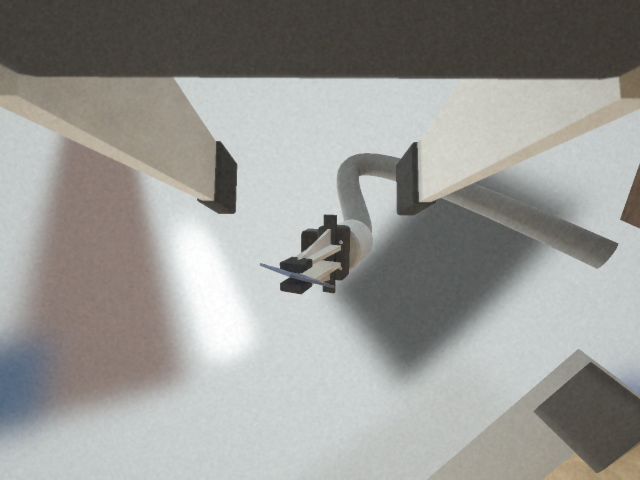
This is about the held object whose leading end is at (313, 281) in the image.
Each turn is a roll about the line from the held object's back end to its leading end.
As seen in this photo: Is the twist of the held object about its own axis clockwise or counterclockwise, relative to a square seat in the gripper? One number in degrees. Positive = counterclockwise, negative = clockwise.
-23
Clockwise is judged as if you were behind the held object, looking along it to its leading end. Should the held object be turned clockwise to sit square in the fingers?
yes
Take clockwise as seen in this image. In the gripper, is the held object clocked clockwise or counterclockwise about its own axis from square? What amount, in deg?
clockwise, 23 deg
